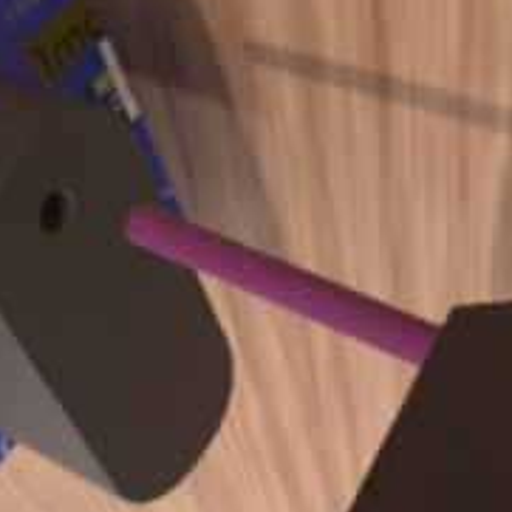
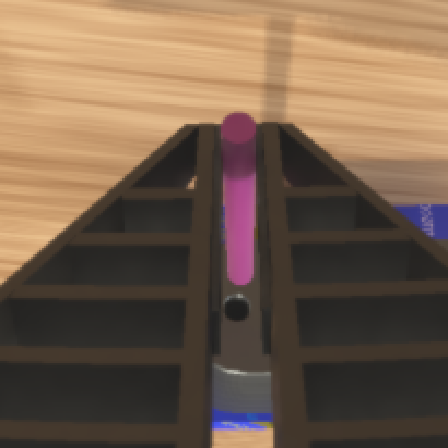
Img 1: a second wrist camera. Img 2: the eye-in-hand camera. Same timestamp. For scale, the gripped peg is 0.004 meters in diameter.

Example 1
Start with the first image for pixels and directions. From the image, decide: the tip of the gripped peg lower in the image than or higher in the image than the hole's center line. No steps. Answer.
higher

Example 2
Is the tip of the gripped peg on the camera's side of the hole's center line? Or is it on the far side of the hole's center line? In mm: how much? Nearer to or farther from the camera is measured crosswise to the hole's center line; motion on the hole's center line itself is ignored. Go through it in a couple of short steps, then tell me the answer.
The first image: tip at [140, 223], hole at [56, 211]
The second image: tip at [240, 273], hole at [236, 308]
Let g be the gap along the axis, d the offset away from the first image's camera, and s the offset downward in the first image
s ≈ -2.2 mm
In the first image it looks 8.2 mm out along the axis: 0.74 g + 0.67 d + 0.01 s = 8.2
In the second image it looks -0.4 mm across the axis (right is positive): 0.79 d + 0.61 s = -0.4
Solving: g = 10.0 mm, d = 1.2 mm
=> 1.2 mm to the far side

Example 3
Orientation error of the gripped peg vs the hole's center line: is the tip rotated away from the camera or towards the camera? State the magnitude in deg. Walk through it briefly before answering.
If it were straight, the gripped peg would be seen about 52° from end-on
It's seen about 47° from end-on
Its back end leans 52 - 47 = 5° towards the camera, so its tip points away from the camera
=> 5° away
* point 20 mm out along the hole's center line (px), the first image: [200, 271]
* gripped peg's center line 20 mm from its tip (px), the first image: [287, 285]
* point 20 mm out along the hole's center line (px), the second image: [244, 264]
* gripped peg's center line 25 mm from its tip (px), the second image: [239, 215]
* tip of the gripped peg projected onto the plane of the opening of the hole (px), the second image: [237, 294]
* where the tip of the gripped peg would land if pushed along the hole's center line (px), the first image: [72, 195]

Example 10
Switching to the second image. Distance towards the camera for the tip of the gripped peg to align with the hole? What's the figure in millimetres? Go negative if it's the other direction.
2.5

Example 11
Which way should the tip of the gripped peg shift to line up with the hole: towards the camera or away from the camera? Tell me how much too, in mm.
2.5 mm towards
